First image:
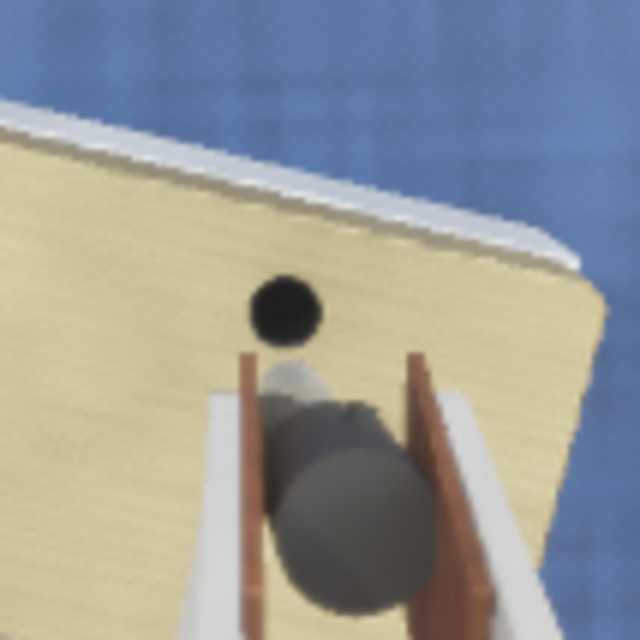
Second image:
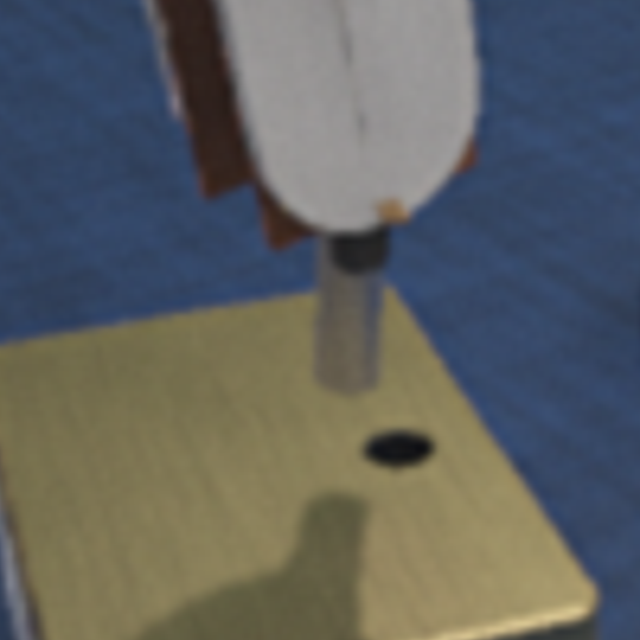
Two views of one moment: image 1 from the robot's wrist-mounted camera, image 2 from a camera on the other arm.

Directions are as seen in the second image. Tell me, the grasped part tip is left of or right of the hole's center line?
Left

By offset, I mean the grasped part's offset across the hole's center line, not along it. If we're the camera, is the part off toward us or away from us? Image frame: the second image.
toward us

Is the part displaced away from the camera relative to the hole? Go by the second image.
No
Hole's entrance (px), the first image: [285, 313]
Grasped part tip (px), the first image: [291, 393]
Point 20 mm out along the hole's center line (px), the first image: [295, 354]
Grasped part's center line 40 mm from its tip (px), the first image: [345, 504]
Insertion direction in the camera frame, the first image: [-0.02, -0.07, 1.00]
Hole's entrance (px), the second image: [398, 448]
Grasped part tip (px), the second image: [347, 379]
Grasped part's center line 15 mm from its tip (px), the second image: [350, 251]
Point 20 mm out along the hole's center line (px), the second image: [394, 284]
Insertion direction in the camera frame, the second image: [-0.06, 0.85, 0.53]
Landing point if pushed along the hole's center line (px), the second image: [350, 465]
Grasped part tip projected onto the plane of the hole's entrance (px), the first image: [286, 368]

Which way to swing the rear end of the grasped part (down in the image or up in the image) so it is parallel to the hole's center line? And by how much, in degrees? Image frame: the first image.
Down, 2.1°

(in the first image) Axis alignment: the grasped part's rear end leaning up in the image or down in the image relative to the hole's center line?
Up
